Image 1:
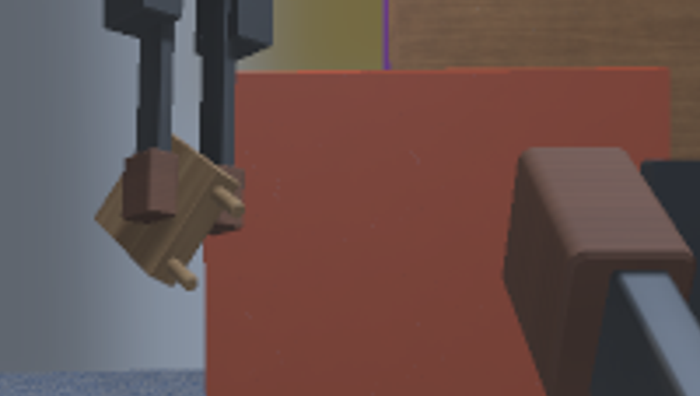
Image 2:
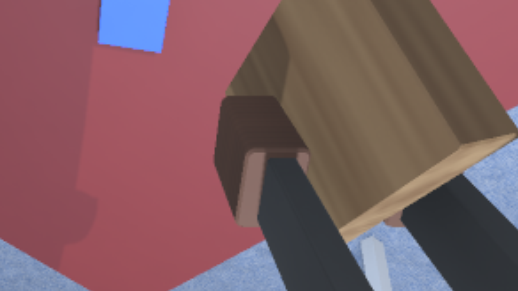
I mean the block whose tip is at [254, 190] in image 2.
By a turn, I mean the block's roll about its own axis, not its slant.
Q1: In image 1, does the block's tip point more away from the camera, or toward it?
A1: toward
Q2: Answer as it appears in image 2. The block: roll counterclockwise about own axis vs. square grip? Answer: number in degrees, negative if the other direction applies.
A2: 15
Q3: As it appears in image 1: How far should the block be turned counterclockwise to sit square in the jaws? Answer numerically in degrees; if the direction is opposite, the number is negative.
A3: 15
